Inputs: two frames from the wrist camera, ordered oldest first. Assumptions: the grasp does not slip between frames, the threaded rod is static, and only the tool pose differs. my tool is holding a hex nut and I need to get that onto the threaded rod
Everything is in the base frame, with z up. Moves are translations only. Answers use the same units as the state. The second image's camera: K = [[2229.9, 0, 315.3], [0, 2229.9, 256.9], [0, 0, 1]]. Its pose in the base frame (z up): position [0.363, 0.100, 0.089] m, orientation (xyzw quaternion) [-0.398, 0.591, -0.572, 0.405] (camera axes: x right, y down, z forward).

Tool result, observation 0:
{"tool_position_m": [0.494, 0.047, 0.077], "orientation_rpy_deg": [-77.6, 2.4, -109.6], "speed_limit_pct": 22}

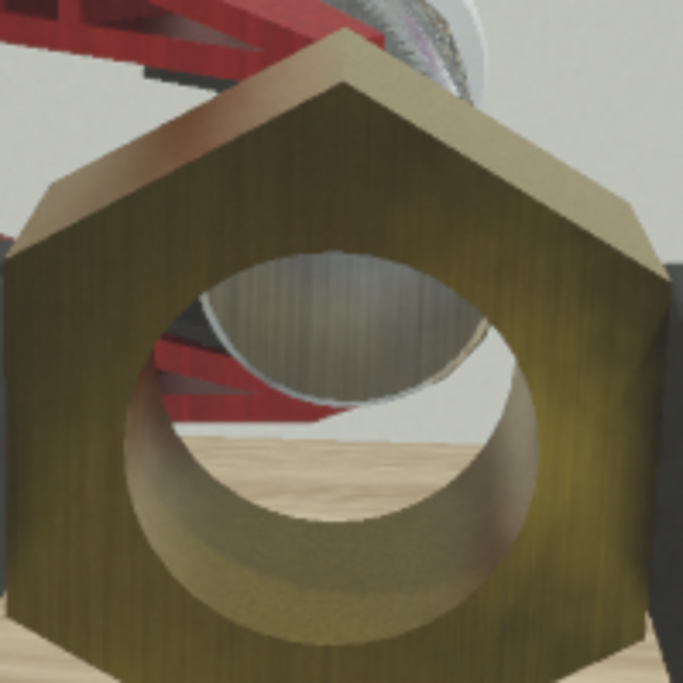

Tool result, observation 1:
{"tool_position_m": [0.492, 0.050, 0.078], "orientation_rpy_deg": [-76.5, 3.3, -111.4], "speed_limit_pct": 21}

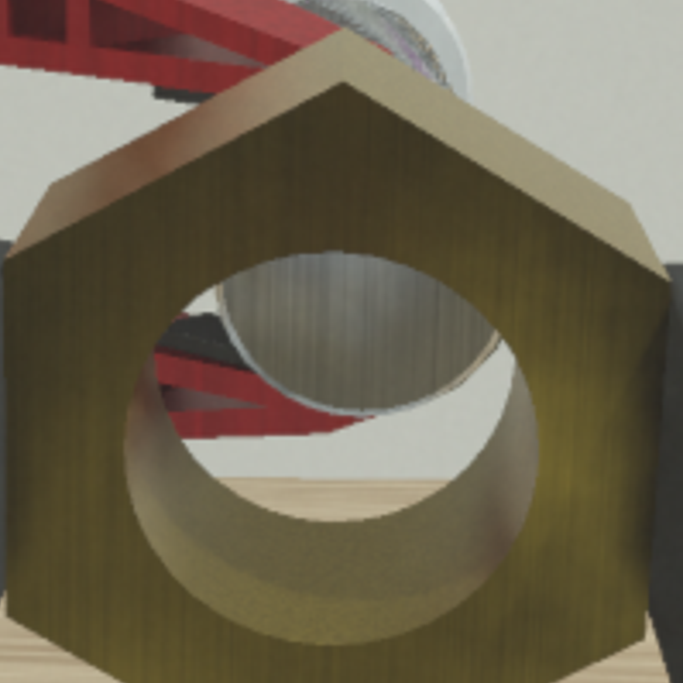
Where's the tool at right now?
[0.492, 0.050, 0.078]
